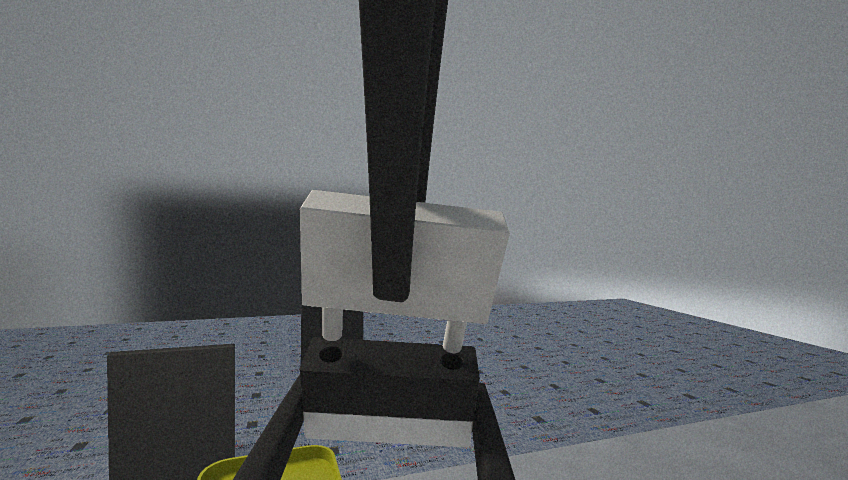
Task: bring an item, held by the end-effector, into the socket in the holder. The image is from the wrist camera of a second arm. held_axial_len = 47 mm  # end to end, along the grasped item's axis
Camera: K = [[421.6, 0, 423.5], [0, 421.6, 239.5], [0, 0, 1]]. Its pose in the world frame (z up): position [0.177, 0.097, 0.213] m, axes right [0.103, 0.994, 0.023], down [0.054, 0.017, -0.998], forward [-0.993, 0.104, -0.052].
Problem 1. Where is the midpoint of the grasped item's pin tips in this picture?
(392, 341)
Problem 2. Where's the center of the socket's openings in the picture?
(391, 357)
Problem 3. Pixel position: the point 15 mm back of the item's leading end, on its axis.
(396, 304)
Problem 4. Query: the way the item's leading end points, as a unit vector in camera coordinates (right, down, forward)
[-0.12, 0.87, 0.48]
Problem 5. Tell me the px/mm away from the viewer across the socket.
2.1
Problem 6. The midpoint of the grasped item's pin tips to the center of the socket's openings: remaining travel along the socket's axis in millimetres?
3.7 mm
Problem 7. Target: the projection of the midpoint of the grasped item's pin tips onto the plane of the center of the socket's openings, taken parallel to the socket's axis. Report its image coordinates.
(392, 351)
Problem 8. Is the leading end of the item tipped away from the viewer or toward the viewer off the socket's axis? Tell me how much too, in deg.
away, 5°
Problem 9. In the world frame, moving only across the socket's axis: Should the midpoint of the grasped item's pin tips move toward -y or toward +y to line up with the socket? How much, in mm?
-y, 0.2 mm
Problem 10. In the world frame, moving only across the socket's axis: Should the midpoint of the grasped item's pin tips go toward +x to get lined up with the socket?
yes
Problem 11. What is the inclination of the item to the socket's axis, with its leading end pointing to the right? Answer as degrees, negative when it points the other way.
-3
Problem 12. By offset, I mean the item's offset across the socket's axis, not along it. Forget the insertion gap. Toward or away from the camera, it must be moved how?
Toward the camera
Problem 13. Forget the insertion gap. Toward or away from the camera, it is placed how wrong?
Too far away from the camera
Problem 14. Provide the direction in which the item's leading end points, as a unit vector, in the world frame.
[-0.45, -0.05, -0.89]
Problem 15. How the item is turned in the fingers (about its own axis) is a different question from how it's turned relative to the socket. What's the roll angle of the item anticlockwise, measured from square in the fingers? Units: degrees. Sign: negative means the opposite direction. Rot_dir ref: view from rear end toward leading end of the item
8
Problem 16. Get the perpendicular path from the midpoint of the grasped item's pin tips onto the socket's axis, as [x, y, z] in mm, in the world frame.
[3.0, -0.2, -1.2]
